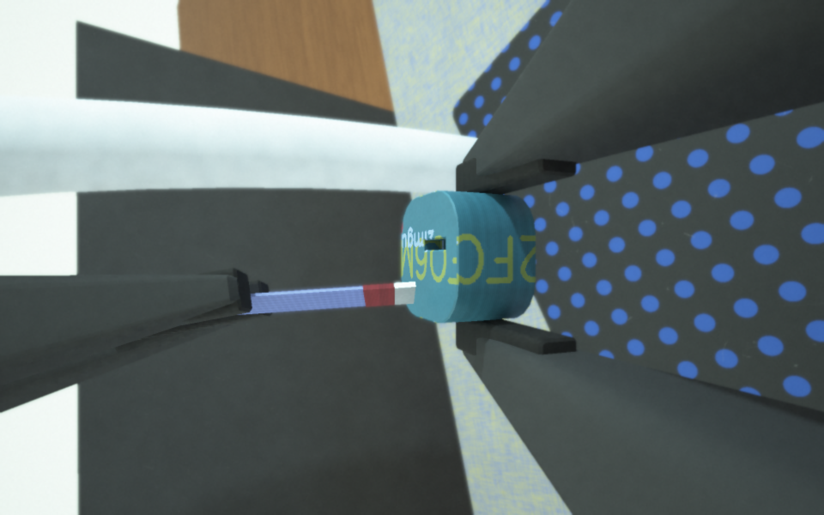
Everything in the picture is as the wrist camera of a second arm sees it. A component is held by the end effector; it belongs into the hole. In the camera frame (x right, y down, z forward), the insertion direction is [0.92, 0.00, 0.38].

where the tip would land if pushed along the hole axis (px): [429, 292]
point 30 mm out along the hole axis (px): [276, 242]
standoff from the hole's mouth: 3 mm
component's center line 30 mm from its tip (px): [261, 303]
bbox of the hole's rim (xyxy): [423, 238, 445, 250]

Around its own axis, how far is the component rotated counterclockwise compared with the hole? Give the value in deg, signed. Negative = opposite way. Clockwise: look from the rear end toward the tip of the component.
+28

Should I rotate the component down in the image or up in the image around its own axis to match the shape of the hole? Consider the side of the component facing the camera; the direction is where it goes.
down

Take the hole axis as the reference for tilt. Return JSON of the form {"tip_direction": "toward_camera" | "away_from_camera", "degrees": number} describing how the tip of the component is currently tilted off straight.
{"tip_direction": "toward_camera", "degrees": 19}

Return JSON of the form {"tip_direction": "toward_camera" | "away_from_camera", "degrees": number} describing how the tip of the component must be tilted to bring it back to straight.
{"tip_direction": "away_from_camera", "degrees": 19}
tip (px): [414, 293]

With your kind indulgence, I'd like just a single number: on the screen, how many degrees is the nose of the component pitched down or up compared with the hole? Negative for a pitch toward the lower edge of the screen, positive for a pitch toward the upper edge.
+3°

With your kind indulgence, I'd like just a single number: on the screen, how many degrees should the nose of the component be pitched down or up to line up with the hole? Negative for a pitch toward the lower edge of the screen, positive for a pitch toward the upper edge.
-3°
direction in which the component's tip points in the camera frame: [1.00, -0.06, 0.07]

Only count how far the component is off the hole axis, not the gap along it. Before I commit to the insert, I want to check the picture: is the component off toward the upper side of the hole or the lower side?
It's off toward the lower side in the picture.

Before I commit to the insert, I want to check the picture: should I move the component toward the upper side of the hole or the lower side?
Move it toward the upper side in the picture.
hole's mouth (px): [433, 244]
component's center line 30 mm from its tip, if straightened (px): [254, 298]

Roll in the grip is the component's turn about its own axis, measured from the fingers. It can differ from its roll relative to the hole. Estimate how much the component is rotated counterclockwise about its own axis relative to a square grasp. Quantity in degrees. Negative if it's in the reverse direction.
+17
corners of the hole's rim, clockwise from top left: [423, 240], [445, 238], [445, 249], [423, 250]

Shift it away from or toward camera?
Toward
